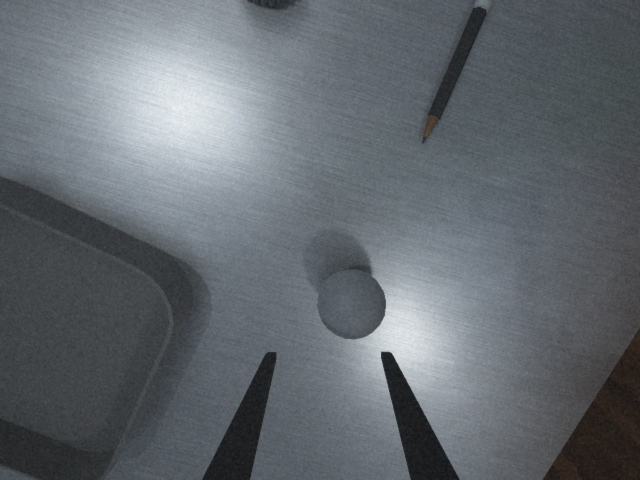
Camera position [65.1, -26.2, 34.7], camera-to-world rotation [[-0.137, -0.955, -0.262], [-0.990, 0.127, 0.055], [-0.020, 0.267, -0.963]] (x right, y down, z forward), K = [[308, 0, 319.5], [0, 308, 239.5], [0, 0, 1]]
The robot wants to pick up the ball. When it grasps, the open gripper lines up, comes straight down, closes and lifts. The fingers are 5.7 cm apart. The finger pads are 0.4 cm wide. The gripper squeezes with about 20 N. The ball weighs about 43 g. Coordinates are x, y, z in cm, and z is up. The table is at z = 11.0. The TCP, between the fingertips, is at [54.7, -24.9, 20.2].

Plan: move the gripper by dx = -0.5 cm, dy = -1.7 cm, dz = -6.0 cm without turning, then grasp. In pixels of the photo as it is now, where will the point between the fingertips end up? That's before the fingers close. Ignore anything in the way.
[351, 307]

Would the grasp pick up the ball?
Yes.

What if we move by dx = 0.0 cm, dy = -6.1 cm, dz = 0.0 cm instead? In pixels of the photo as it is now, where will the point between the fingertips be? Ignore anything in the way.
[440, 342]

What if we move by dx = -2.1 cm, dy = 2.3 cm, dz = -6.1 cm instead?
[301, 331]

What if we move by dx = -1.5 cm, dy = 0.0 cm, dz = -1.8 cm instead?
[331, 356]

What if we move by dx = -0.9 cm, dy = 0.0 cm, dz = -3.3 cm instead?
[330, 335]
